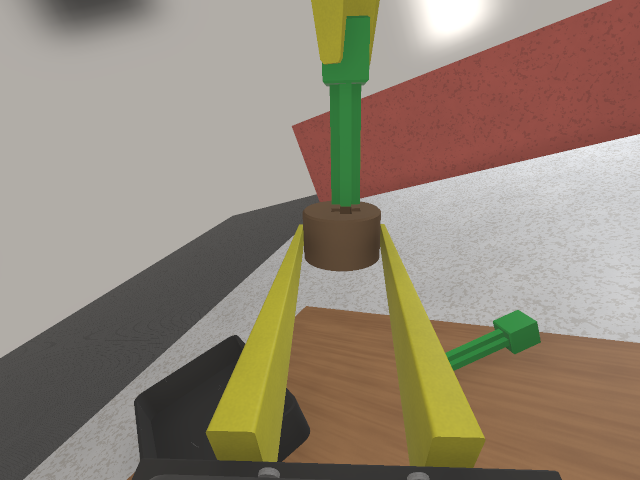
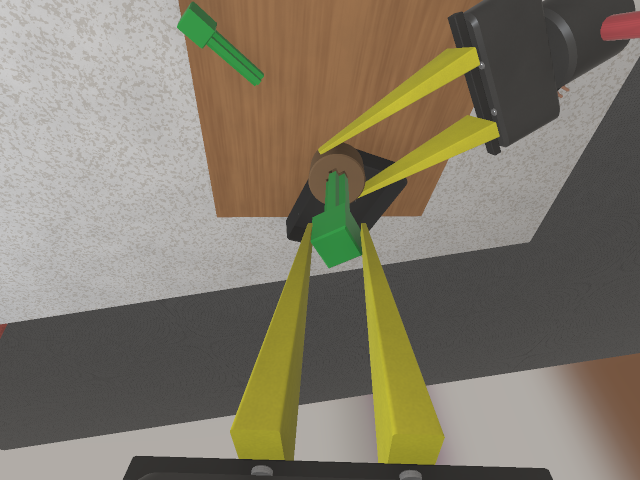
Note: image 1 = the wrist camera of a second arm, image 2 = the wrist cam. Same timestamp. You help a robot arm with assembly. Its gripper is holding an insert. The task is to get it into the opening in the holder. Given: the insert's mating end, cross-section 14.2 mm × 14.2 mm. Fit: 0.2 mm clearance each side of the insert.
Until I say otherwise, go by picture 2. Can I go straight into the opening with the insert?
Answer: Yes. It's lined up and straight, so guide it straight in.
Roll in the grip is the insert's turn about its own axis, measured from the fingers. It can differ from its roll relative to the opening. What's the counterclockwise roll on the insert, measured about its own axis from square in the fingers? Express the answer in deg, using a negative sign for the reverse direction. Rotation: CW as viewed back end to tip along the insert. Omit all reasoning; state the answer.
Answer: 27.7
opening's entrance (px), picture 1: (345, 209)
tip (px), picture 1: (345, 203)
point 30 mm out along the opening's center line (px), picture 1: (345, 150)
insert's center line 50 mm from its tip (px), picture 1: (345, 97)
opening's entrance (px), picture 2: (337, 178)
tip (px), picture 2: (337, 180)
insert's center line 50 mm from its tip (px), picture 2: (336, 217)
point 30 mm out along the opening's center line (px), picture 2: (337, 198)
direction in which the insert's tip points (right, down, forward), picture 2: [0.03, -0.55, 0.83]
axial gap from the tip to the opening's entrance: 3.6 mm
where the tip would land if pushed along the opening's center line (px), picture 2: (337, 178)
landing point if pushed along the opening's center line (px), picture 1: (345, 209)
